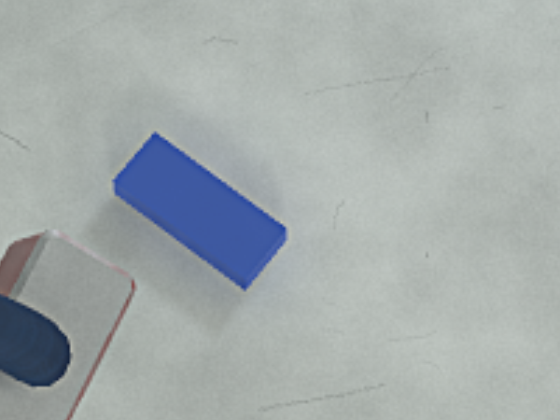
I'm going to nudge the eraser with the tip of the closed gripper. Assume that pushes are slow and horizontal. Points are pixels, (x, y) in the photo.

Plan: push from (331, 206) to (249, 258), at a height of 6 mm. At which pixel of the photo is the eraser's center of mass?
(199, 210)

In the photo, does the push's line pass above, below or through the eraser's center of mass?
Below it

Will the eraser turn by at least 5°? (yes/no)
yes
